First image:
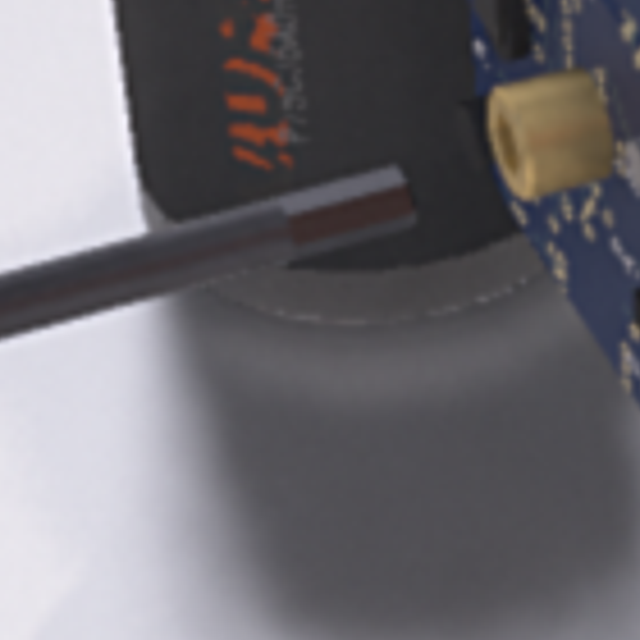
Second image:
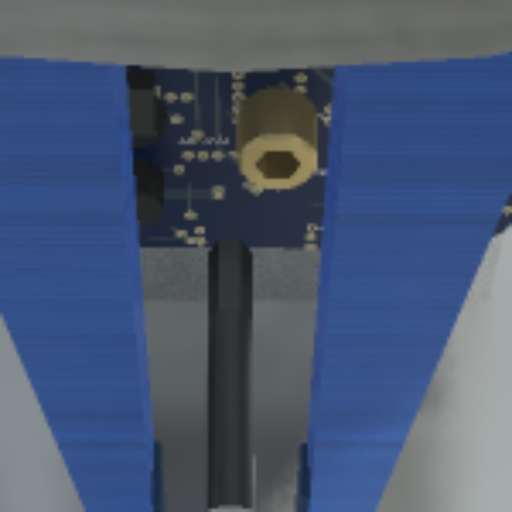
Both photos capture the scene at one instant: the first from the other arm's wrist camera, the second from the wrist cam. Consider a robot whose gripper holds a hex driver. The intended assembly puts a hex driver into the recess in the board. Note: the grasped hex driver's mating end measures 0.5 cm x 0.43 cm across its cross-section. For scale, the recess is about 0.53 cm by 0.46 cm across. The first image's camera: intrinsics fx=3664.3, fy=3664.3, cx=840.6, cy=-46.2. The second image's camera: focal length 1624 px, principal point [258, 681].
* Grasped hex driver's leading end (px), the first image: [407, 195]
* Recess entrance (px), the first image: [507, 144]
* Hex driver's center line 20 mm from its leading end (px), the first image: [158, 263]
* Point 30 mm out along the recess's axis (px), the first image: [126, 248]
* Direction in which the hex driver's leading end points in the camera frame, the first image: [0.90, -0.24, 0.36]
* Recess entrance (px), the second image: [278, 164]
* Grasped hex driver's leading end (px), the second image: [229, 249]
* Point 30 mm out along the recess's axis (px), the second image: [281, 392]
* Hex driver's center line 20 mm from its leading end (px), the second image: [230, 399]
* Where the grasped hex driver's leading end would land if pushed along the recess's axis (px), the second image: [229, 202]
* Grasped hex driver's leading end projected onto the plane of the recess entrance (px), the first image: [487, 173]
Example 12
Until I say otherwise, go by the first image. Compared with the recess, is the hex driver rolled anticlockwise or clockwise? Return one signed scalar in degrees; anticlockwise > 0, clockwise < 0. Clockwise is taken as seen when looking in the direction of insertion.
0
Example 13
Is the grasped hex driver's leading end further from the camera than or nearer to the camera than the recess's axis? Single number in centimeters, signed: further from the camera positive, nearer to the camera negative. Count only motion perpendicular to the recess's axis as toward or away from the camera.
0.81
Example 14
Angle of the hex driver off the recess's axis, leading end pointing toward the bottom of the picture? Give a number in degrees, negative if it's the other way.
0
